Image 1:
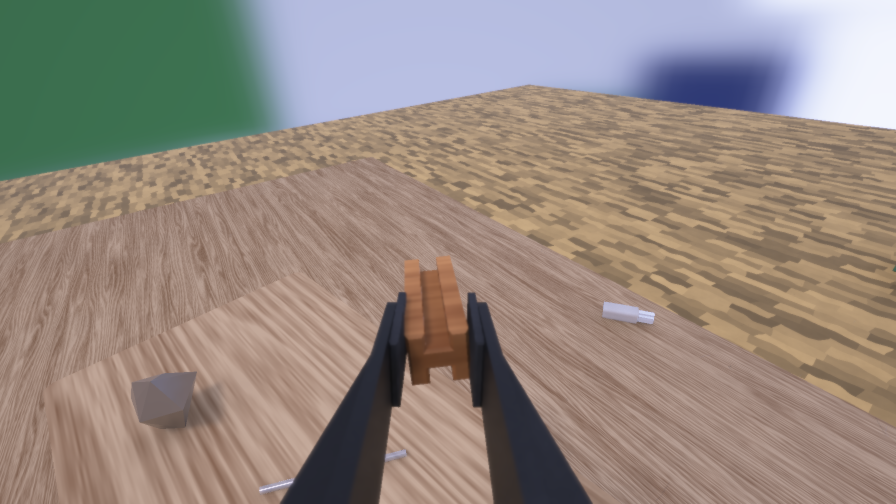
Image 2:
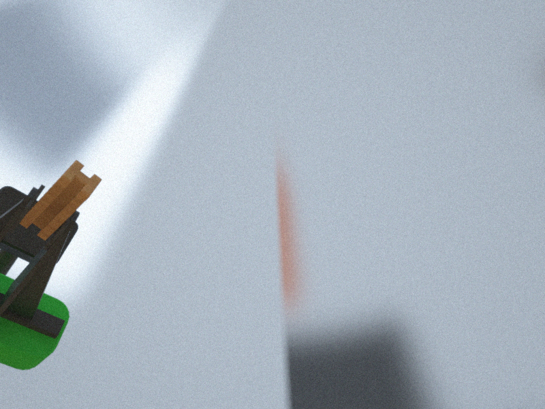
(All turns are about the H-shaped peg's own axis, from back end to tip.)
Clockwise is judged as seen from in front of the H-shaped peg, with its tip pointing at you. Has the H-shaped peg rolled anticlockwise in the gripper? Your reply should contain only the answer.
no

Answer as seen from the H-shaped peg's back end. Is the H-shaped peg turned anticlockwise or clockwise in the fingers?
anticlockwise

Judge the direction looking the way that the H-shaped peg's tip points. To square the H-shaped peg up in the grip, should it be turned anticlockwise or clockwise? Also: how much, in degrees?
5° clockwise
